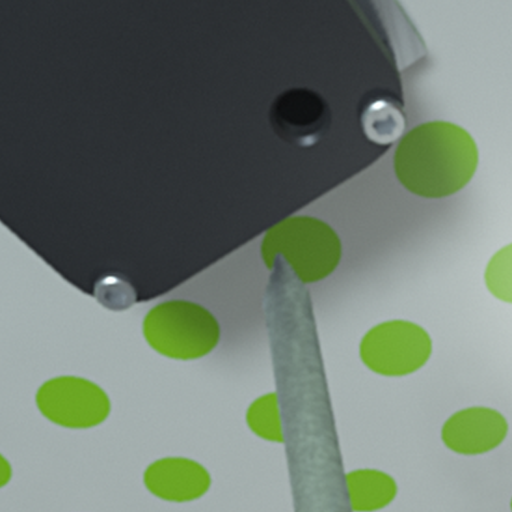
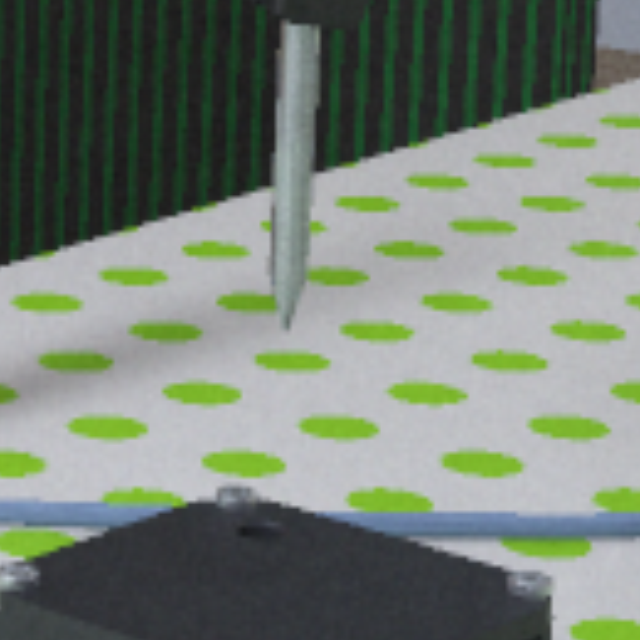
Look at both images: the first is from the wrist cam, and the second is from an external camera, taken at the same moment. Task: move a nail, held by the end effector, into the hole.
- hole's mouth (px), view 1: [300, 117]
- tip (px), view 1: [279, 256]
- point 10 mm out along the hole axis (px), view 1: [301, 151]
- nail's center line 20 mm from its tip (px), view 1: [297, 360]
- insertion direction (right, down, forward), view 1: [-0.09, -0.73, 0.67]
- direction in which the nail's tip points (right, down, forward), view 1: [-0.19, -0.75, 0.63]
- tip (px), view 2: [285, 331]
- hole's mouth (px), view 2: [260, 529]
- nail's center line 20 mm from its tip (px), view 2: [291, 203]
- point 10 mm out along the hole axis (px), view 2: [263, 468]
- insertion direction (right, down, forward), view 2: [0.00, 0.98, 0.22]
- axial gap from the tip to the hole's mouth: 33.4 mm
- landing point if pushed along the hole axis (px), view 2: [276, 535]
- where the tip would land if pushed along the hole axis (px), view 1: [278, 125]
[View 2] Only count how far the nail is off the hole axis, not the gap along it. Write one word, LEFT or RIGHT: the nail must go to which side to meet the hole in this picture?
LEFT
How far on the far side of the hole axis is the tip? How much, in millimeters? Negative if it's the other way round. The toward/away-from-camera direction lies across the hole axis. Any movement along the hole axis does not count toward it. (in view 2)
-2.6
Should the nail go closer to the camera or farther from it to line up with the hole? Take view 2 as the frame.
Farther
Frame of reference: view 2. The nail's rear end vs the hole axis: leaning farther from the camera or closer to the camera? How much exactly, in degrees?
6° farther
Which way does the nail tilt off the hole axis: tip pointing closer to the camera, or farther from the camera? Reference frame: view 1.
closer
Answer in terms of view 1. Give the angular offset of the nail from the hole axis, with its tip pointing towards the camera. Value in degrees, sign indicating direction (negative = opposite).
2
